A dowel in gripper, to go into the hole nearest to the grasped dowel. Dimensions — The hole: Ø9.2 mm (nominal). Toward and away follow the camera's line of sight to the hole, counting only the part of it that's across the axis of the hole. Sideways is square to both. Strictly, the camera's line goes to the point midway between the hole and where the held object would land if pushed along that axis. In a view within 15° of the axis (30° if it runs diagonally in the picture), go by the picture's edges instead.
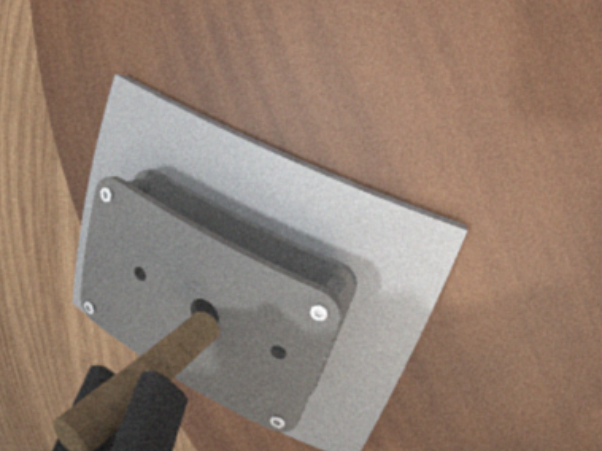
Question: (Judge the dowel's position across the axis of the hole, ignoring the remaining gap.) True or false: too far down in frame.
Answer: True
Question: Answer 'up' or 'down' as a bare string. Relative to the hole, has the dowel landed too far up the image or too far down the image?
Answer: down
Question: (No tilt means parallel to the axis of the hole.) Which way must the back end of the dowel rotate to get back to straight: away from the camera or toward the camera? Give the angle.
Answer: Toward the camera, 2°
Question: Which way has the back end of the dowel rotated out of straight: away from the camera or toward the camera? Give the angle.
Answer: Away from the camera, 2°
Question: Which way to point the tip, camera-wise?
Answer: Away from the camera.
